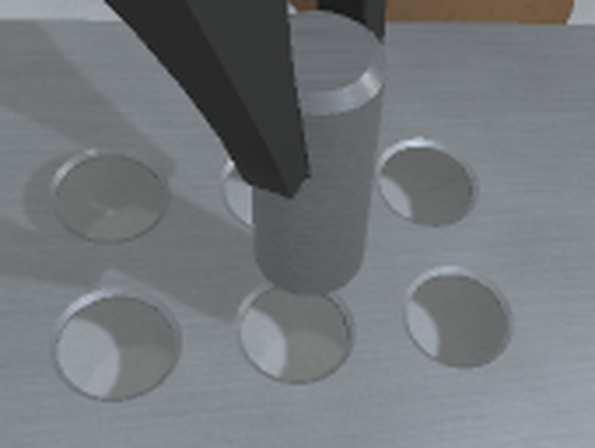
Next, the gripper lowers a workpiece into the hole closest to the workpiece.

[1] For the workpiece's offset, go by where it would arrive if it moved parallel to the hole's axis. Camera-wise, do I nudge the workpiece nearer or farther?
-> nearer
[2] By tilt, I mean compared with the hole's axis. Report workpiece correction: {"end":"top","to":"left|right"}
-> {"end":"top","to":"right"}
